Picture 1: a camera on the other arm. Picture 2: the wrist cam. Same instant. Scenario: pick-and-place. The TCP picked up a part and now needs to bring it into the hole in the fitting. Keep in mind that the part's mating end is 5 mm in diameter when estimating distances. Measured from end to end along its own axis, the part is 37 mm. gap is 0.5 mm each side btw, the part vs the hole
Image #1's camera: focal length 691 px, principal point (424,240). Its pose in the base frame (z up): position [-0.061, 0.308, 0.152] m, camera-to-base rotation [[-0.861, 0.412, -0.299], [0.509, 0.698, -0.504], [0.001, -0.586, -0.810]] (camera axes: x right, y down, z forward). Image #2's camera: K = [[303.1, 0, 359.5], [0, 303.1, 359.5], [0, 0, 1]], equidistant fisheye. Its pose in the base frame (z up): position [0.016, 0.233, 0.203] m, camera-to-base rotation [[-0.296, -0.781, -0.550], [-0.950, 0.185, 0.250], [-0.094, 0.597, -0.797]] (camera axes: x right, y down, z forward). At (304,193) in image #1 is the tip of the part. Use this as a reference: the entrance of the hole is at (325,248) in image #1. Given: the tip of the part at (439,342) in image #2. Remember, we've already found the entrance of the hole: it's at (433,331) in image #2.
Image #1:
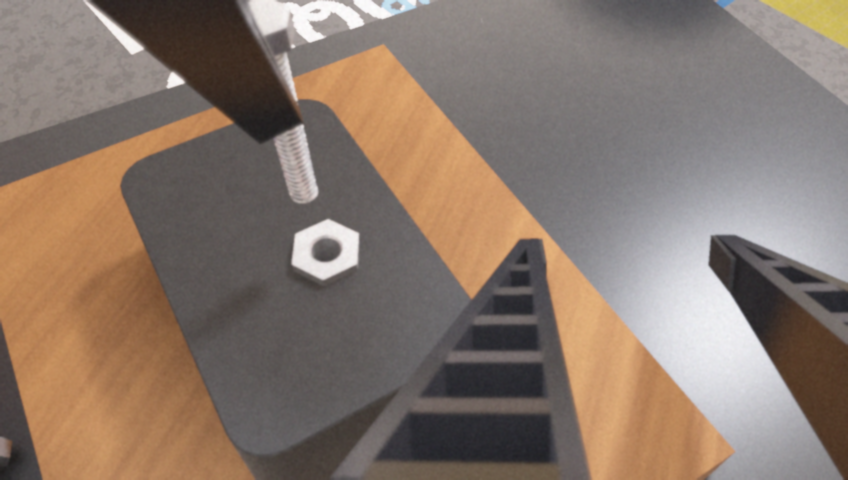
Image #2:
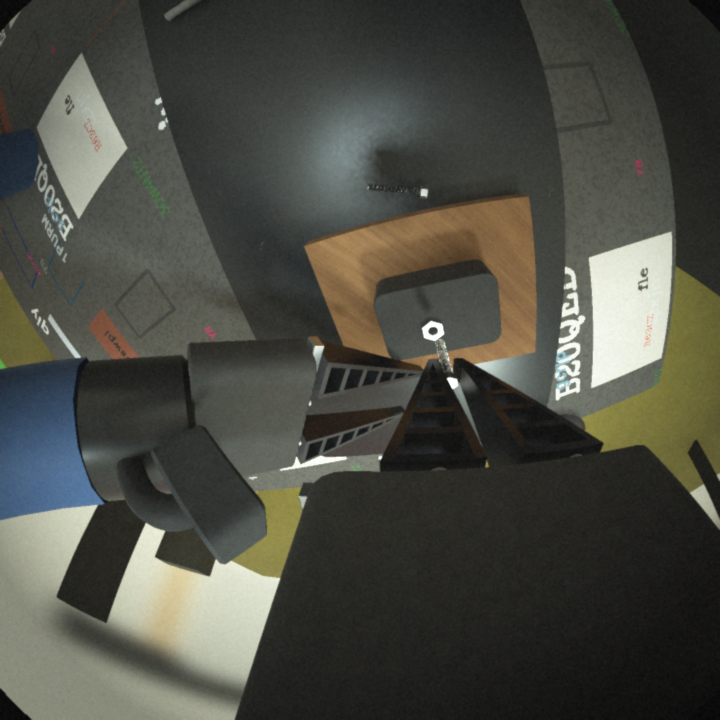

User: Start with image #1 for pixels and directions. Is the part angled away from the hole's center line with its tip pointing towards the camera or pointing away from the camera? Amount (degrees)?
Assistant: 1° towards
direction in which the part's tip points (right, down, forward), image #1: [0.02, 0.59, 0.80]
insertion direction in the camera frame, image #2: [0.09, -0.60, 0.80]
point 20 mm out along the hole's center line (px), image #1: (312,181)
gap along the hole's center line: 15 mm
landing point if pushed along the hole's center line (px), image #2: (436,328)
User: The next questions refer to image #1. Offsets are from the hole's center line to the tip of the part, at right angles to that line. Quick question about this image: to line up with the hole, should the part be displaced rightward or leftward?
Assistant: It should be displaced rightward.
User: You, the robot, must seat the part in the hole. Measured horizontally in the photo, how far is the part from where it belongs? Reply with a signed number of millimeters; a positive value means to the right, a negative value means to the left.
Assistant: -2 mm
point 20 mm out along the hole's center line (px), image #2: (436,349)
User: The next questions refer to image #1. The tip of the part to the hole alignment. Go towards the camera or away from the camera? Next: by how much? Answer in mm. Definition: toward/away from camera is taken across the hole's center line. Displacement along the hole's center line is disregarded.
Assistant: 2 mm towards
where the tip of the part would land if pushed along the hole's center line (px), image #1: (314,242)
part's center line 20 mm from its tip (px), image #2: (444,362)
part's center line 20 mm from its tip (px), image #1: (282,109)
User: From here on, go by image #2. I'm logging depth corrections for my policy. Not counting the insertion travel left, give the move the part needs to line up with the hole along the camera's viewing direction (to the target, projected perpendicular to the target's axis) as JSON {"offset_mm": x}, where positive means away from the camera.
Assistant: {"offset_mm": 1}
